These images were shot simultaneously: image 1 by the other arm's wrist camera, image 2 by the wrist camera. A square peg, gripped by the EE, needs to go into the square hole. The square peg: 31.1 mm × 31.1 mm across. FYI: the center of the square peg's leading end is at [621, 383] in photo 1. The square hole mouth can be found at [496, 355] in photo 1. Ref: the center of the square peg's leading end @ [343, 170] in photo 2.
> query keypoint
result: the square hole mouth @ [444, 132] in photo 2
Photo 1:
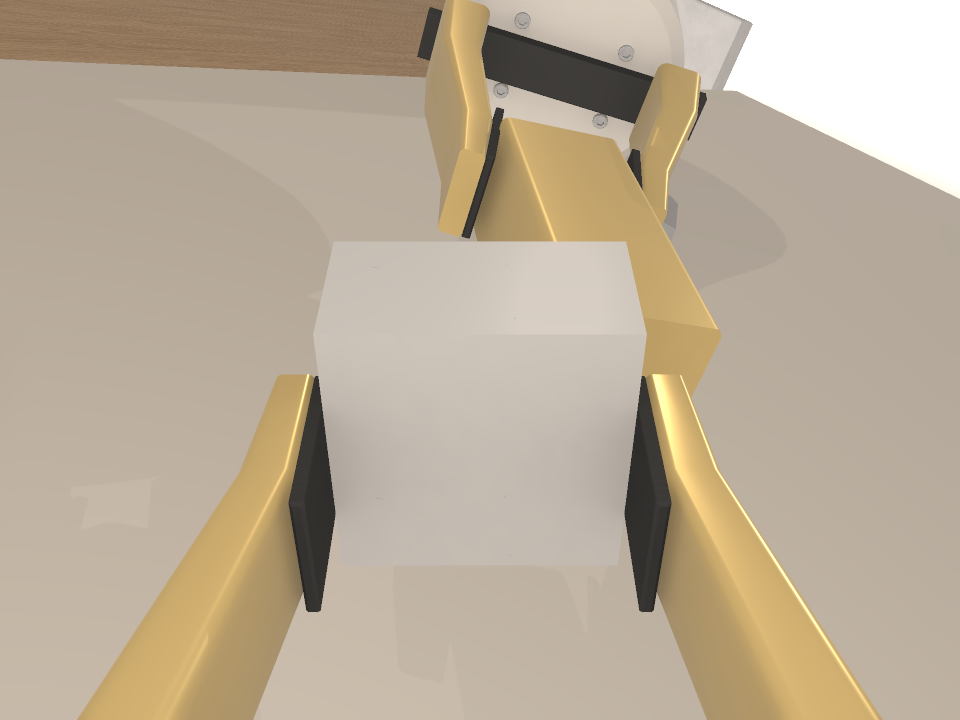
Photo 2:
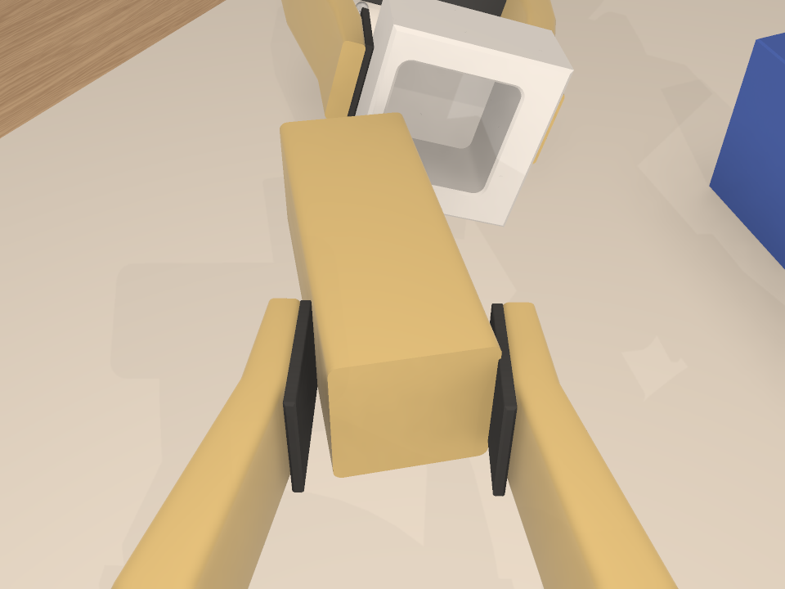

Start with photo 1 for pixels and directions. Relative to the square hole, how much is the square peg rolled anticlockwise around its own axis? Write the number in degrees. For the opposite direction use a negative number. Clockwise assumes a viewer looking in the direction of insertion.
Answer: 16

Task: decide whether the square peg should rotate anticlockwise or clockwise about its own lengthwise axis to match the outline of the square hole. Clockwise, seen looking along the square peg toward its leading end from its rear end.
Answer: clockwise

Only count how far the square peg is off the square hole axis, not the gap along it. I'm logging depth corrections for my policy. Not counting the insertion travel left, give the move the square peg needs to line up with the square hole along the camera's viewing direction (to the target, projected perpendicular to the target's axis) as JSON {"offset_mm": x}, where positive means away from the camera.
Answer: {"offset_mm": -15.9}

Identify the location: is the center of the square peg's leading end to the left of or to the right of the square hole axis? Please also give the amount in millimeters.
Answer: 22.5 mm right

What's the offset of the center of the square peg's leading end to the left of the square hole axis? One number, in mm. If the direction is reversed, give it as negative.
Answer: -22.5

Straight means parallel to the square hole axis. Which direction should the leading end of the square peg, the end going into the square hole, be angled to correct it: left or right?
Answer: left

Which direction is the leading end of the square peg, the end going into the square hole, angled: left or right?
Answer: right
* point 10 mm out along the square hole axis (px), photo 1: [496, 323]
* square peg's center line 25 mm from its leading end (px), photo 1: [592, 310]
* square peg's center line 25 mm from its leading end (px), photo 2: [360, 228]
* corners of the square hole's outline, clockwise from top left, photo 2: [402, 60], [525, 90], [481, 196], [367, 172]
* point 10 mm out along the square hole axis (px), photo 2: [449, 151]
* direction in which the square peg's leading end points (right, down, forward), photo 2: [-0.20, -0.65, 0.73]
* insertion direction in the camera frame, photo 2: [-0.07, -0.64, 0.77]
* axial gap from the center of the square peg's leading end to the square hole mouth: 7.9 mm
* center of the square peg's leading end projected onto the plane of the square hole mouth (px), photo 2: [342, 155]
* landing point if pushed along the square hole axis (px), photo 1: [626, 409]

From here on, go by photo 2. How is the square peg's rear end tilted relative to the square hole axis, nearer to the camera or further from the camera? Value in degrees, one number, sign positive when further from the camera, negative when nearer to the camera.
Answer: 3
